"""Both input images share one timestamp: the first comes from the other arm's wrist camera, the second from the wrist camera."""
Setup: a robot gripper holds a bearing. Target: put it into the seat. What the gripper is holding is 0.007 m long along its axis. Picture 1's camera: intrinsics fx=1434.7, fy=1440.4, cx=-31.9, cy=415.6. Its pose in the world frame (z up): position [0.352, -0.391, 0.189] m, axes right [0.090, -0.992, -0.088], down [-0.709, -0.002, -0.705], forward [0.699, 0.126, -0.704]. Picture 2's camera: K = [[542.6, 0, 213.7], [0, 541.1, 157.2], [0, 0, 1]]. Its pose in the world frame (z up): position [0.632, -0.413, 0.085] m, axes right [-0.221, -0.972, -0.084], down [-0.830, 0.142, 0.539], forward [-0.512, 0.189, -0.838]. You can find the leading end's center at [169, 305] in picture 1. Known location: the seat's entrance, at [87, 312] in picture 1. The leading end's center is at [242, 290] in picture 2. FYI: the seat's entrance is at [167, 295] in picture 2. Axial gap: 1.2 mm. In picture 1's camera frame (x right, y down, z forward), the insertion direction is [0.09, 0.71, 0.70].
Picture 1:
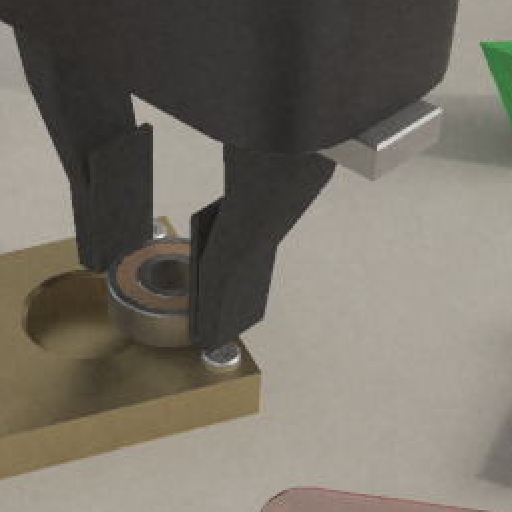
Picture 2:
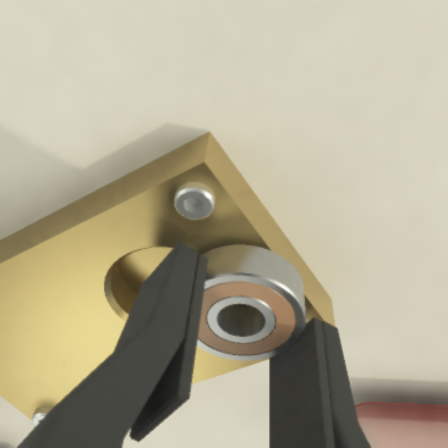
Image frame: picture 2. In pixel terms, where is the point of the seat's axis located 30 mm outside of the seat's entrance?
[136, 443]

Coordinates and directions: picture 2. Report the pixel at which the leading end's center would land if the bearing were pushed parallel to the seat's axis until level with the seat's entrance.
[242, 285]

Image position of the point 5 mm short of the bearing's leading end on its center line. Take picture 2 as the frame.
[241, 310]

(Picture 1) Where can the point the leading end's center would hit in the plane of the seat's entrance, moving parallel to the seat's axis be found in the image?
[169, 310]

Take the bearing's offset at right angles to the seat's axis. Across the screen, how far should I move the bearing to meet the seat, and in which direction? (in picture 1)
15 mm to the left

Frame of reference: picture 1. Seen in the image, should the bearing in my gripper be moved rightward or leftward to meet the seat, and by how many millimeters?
Leftward, 15 mm

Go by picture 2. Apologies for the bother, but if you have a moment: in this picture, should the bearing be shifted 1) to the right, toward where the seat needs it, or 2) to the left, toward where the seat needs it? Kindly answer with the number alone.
2

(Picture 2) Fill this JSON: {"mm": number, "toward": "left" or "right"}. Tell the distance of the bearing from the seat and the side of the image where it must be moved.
{"mm": 14, "toward": "left"}
